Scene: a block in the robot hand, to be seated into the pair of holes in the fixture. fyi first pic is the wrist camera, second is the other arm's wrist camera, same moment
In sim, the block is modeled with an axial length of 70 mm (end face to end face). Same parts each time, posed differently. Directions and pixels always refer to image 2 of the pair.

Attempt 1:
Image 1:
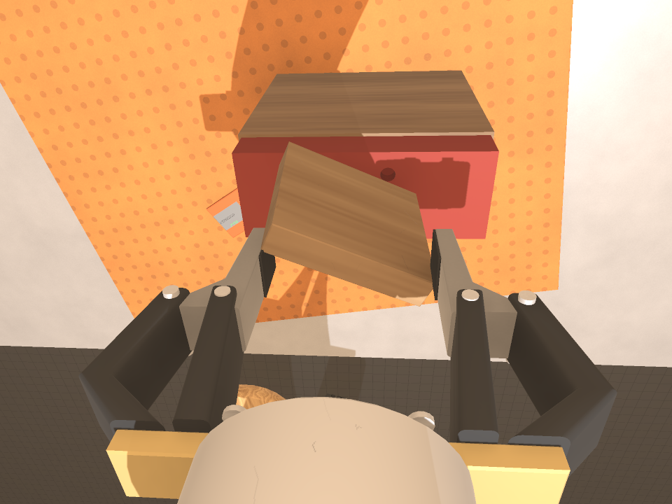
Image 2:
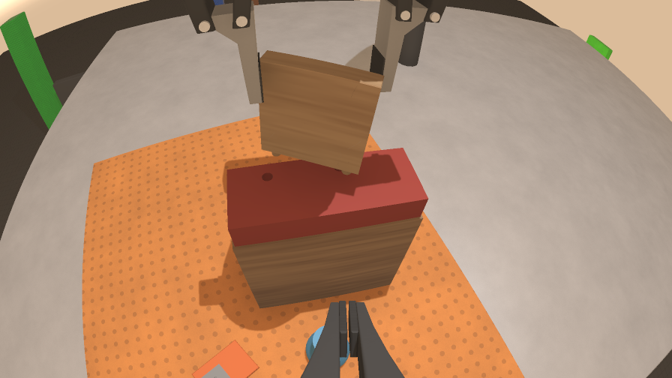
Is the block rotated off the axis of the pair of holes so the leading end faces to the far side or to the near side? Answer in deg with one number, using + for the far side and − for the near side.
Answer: 2
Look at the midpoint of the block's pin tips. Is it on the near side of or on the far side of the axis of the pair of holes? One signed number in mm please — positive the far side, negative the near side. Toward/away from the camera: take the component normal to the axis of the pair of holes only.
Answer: 4.1
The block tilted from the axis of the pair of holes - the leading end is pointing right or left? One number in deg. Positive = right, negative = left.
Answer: -4
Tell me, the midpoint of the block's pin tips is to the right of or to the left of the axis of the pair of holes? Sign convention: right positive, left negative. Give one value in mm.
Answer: 4.6
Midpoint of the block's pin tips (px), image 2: (310, 162)
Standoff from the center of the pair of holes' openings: 4.2 mm

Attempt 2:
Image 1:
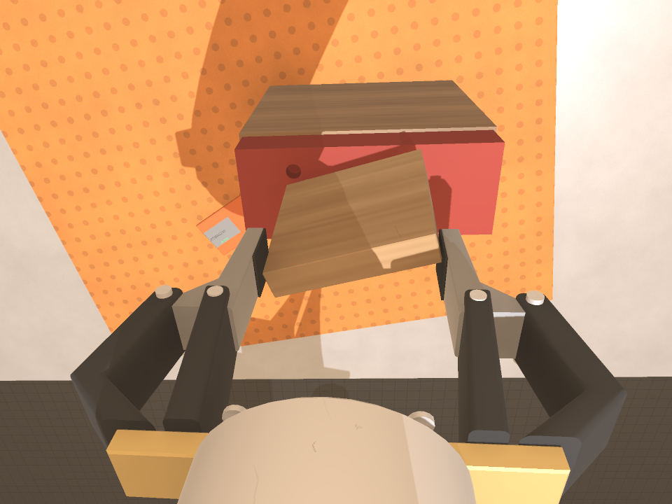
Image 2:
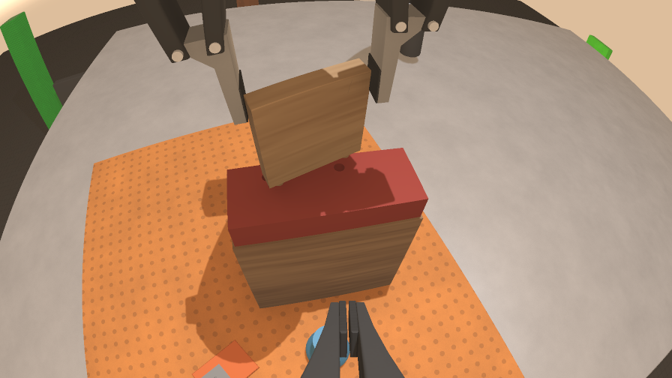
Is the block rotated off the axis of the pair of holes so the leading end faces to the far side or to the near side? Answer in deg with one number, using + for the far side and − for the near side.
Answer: 8
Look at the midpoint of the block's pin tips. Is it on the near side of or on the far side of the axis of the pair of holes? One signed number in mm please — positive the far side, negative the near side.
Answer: 0.9
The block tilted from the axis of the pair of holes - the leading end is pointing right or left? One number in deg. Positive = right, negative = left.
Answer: 2
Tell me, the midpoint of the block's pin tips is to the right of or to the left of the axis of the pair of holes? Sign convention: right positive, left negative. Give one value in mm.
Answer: 5.6
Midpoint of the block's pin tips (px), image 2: (312, 168)
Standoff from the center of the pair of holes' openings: 2.3 mm
